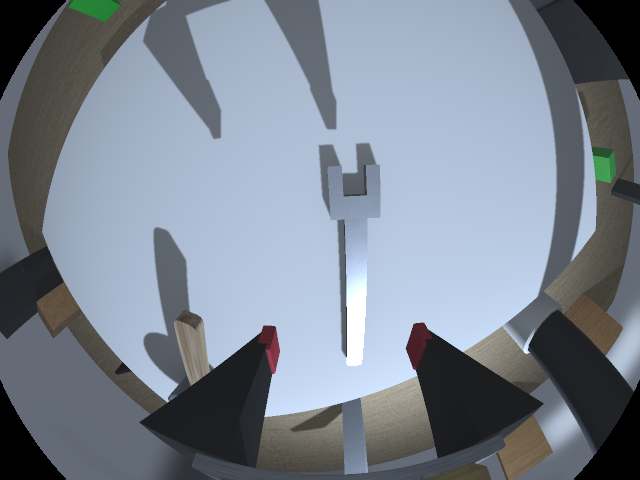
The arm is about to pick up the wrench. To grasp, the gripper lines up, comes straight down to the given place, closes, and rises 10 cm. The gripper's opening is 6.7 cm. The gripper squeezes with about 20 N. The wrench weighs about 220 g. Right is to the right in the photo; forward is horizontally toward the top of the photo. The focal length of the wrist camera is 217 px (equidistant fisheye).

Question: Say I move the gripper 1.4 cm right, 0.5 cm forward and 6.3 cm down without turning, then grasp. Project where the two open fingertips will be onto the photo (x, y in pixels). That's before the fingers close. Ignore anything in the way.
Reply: [313, 273] and [401, 272]

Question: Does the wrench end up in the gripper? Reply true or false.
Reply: true

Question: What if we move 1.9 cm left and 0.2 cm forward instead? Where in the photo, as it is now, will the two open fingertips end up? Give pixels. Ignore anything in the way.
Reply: [242, 332] and [375, 336]

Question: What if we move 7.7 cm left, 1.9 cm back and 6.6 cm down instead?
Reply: [210, 291] and [284, 296]

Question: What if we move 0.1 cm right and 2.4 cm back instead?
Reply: [284, 367] and [400, 364]

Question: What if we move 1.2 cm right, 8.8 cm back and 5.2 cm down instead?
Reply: [311, 364] and [383, 362]

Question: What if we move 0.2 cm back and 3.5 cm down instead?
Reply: [288, 301] and [392, 301]

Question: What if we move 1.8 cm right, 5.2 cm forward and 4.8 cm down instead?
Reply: [317, 213] and [423, 215]

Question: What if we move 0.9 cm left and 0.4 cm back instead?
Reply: [262, 342] and [392, 343]

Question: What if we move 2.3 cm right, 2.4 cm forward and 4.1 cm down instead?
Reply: [325, 262] and [428, 261]
